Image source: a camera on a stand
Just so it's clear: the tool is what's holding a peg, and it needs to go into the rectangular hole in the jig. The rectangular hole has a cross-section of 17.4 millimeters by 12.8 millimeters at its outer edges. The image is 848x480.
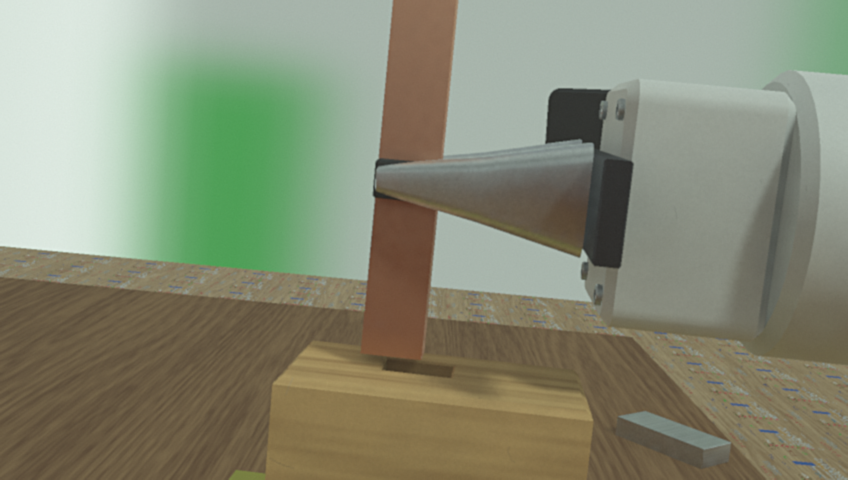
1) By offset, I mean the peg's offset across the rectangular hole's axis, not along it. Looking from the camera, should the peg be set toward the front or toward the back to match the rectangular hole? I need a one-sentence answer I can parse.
It should be set toward the front.

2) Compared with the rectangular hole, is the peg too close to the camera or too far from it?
Too far

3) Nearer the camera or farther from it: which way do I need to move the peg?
Nearer the camera.

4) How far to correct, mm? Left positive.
-7 mm

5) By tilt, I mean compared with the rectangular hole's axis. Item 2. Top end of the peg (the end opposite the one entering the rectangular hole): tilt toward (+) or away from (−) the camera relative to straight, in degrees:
-2°

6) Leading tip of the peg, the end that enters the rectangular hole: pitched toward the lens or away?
Toward the lens

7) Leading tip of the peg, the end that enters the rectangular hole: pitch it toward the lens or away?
Away
